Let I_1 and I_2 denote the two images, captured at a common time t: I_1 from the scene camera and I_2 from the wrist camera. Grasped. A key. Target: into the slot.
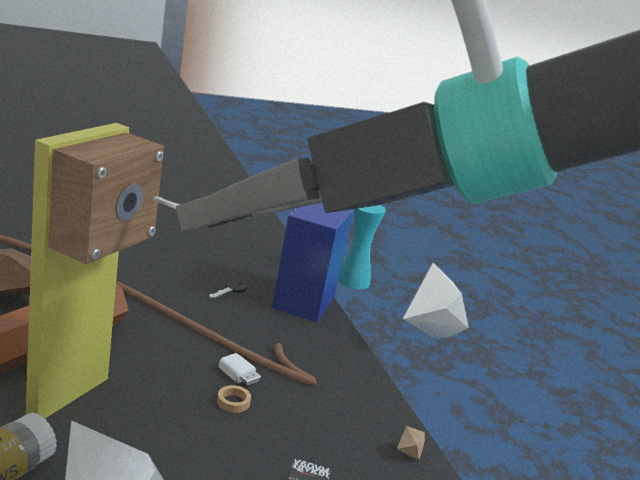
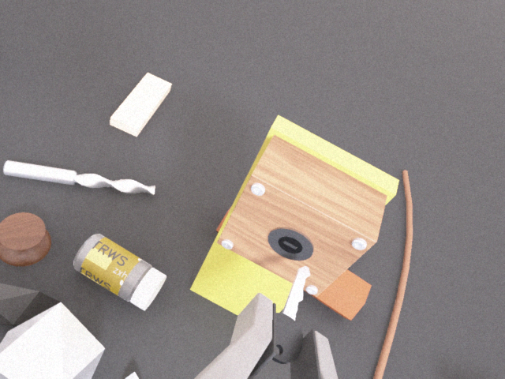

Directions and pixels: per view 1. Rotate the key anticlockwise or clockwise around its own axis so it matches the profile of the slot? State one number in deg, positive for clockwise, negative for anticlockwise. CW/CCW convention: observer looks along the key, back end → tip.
-11
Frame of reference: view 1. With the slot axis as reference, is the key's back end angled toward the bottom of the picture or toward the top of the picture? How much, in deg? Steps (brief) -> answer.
Tip at [154, 197]
10 mm back along its center line: [167, 202]
If it were straight, that would be at [167, 202]
The difference has a component of 0.1 px toward the top of the picture
At about 1.65 px/mm, that's 0.1 / 1.65 = 0.1 mm
Its back end leans asin(0.1 / 10) = 1° that way, so its tip points toward the bottom of the picture
Final answer: Up, 1°
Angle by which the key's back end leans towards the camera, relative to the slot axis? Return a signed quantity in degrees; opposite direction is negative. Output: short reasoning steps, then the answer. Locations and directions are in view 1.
If it were straight, the key would be seen about 56° from end-on
It's seen about 56° from end-on
Its back end leans 56 - 56 = 0°
Final answer: 0
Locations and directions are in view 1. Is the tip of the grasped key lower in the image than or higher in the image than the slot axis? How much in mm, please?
Higher, 8.0 mm
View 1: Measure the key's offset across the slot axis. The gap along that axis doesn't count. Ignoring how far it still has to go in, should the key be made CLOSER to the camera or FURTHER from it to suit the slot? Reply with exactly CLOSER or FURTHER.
CLOSER
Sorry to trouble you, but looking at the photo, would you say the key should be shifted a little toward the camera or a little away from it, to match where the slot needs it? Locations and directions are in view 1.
toward
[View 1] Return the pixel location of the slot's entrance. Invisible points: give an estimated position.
[130, 202]
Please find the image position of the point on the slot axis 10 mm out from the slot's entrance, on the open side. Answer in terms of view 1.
[143, 207]
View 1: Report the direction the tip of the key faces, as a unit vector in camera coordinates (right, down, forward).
[-0.88, -0.32, 0.36]
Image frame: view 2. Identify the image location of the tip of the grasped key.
[306, 267]
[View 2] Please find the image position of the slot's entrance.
[290, 245]
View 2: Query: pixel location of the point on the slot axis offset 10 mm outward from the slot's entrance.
[283, 261]
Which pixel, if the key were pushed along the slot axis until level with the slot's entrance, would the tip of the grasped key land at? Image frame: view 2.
[311, 251]
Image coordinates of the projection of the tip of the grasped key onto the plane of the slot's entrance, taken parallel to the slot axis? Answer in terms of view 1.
[141, 192]
